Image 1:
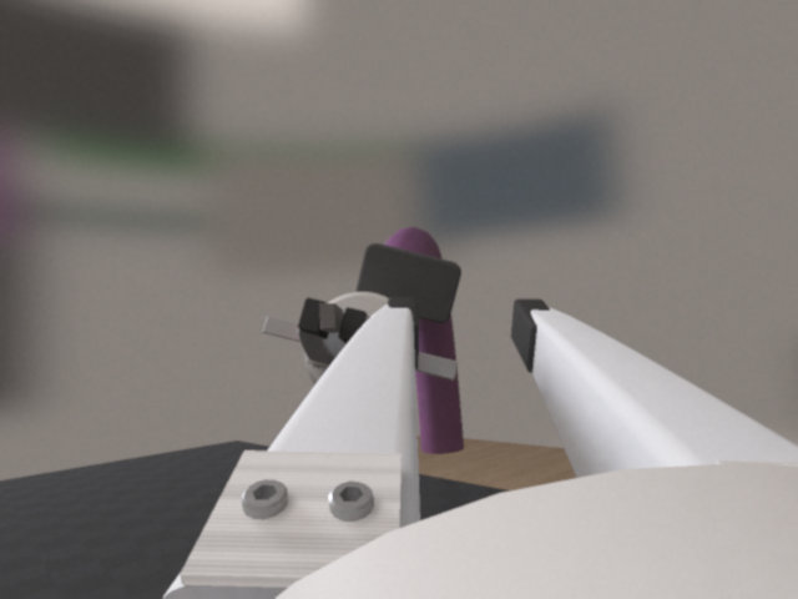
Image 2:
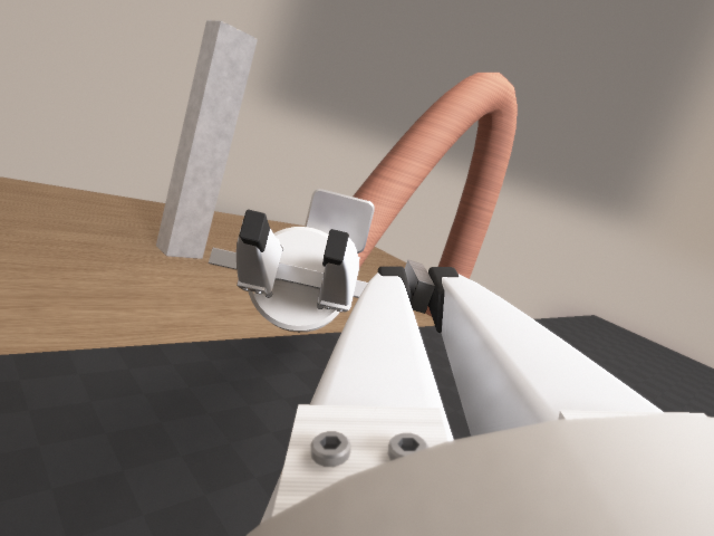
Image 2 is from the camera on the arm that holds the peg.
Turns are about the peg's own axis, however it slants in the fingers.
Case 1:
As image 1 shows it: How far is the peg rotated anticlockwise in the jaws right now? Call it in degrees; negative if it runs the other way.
18
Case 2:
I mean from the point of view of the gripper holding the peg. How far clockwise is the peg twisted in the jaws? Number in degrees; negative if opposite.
18
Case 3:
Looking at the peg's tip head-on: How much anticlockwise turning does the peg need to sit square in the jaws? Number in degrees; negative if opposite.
-18
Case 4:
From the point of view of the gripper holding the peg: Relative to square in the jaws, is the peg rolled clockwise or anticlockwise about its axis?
Clockwise
